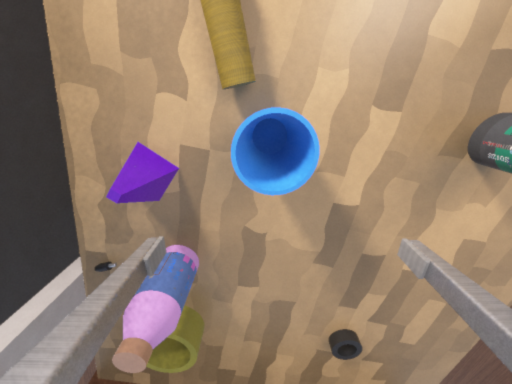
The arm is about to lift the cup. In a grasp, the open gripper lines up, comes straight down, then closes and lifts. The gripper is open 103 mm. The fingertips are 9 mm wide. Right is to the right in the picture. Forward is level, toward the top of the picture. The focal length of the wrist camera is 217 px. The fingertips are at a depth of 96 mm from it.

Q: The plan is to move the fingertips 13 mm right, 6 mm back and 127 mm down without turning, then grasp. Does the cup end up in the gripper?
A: No

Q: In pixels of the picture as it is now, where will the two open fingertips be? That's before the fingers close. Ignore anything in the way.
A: (230, 171) and (334, 171)
